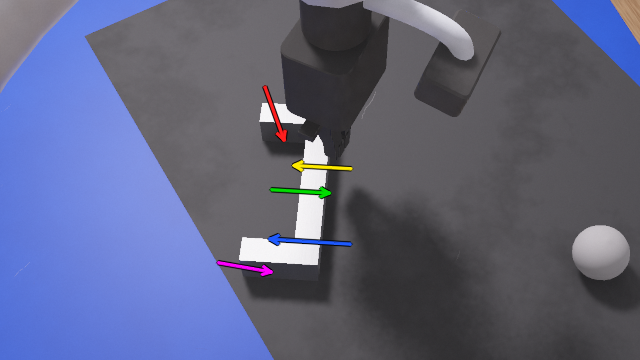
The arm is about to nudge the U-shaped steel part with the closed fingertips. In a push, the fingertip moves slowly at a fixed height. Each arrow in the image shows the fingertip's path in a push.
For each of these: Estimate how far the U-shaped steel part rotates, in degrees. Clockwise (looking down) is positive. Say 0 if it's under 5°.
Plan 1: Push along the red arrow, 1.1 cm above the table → 0
